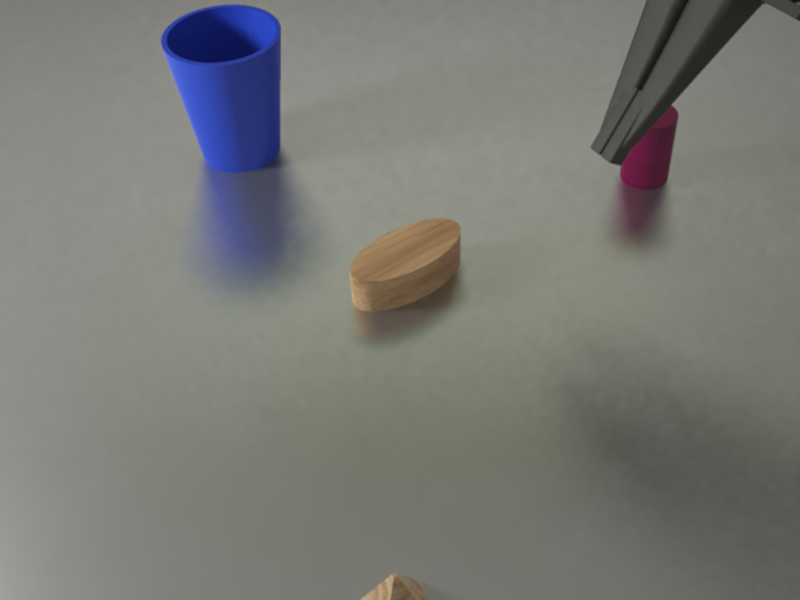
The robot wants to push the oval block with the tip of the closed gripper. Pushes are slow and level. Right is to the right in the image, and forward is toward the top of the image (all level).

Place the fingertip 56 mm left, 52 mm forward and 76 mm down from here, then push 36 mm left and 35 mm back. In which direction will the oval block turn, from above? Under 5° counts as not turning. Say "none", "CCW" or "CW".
none
